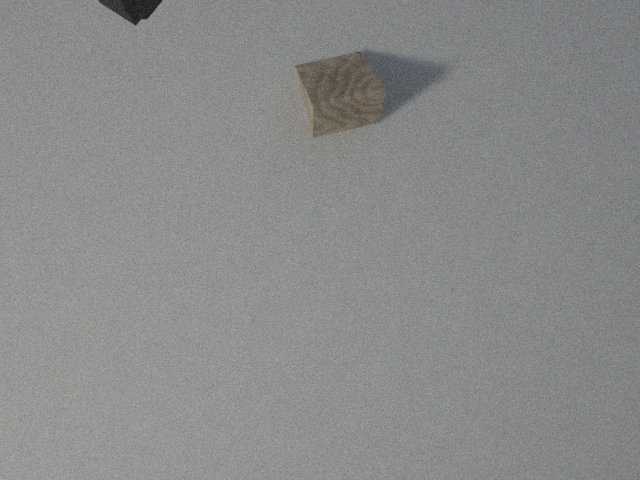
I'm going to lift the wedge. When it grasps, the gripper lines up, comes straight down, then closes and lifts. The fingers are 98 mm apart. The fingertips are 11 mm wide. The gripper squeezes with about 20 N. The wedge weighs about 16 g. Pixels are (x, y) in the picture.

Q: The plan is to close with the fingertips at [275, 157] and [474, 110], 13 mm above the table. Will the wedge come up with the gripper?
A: No.
